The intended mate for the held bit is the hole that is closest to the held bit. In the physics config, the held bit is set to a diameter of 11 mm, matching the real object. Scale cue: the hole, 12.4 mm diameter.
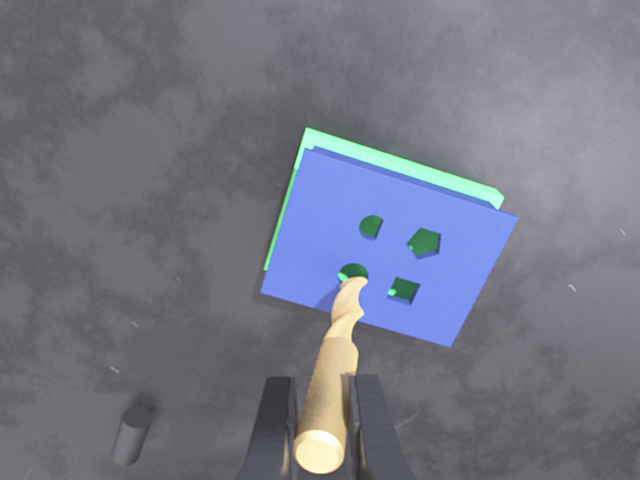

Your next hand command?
Tilt the held bit's back end 6° right and 6° away from the camera, pivoting on its leading end. Move the held bit 1 mm away from the camera. Then guide it straight in.
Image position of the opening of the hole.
(353, 276)
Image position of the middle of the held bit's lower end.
(353, 283)
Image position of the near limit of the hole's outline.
(352, 262)
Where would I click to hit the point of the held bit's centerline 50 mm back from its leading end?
(339, 352)
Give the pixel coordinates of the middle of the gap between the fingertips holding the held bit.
(323, 405)
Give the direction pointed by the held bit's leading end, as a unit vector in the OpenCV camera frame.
[0.15, -0.31, 0.94]
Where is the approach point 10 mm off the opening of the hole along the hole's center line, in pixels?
(354, 288)
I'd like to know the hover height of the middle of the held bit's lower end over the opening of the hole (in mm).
7 mm
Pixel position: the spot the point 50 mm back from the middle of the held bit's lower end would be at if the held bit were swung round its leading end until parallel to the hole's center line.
(359, 366)
